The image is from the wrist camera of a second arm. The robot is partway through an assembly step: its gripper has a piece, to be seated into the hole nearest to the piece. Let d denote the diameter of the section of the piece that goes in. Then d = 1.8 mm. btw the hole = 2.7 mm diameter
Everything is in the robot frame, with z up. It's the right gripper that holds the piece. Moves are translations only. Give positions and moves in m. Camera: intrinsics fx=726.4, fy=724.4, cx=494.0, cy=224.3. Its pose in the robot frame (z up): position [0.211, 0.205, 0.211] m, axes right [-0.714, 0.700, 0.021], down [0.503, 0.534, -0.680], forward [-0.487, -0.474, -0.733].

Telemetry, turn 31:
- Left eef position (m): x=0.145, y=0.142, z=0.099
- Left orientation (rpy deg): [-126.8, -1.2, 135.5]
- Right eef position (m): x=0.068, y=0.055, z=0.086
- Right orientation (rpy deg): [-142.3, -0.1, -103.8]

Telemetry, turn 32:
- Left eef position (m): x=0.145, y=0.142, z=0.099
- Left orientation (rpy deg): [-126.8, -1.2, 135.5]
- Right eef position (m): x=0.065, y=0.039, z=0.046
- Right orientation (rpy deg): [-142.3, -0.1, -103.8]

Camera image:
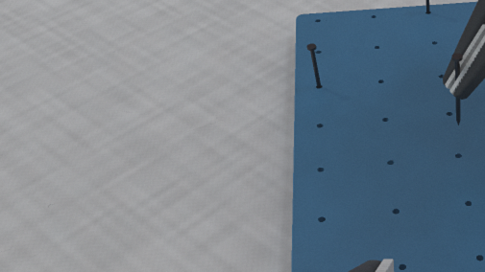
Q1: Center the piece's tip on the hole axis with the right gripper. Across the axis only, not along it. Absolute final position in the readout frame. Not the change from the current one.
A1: x=0.065, y=0.039, z=0.046
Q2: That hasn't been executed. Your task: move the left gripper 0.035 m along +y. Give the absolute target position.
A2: x=0.145, y=0.177, z=0.099
